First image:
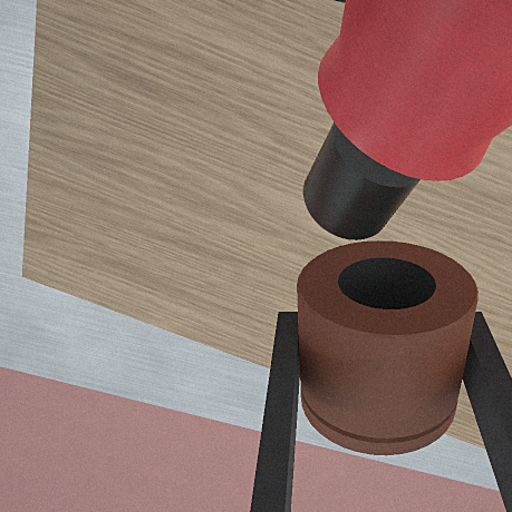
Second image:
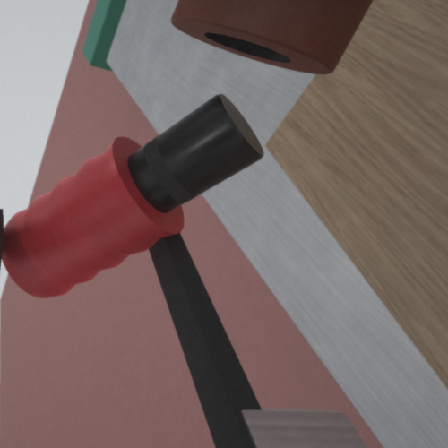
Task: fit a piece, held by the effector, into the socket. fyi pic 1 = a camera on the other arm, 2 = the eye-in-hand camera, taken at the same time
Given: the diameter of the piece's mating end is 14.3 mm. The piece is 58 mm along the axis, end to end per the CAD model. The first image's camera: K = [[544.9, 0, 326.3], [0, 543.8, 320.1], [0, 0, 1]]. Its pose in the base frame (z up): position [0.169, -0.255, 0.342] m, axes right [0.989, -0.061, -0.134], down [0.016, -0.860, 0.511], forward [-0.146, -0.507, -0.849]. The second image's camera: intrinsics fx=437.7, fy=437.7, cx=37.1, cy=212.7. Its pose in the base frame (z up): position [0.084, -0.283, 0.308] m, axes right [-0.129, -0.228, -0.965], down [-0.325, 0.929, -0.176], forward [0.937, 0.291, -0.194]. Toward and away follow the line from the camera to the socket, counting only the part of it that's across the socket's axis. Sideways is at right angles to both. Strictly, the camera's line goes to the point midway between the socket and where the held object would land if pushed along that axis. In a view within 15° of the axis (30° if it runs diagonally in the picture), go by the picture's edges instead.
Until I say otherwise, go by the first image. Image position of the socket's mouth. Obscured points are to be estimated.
[386, 281]
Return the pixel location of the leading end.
[344, 203]
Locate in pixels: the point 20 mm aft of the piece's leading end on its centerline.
[403, 108]
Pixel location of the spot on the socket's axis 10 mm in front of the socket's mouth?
[390, 227]
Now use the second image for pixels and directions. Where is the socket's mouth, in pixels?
[246, 47]
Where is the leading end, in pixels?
[242, 124]
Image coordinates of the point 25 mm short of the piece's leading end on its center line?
[133, 193]
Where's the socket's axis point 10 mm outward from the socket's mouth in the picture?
[221, 99]
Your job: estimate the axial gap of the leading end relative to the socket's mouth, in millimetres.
13
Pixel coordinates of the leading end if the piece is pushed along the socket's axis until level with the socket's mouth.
[278, 53]
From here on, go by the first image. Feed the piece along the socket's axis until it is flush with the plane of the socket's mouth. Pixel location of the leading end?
[343, 273]
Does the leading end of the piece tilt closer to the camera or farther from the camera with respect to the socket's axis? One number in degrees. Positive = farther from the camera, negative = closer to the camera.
26
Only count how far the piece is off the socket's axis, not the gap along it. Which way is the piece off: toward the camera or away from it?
Away from the camera, 2 mm.
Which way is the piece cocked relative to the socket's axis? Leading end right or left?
left
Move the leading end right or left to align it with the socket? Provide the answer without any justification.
right
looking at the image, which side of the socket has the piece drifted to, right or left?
left
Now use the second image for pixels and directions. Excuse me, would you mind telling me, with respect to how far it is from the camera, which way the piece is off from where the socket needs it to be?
Too near the camera
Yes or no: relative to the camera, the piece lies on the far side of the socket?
No
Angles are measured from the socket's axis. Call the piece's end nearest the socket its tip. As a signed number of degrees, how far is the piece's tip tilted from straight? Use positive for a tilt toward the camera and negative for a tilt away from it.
+10°
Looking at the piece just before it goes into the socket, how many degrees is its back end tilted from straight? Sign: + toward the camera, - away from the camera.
-10°
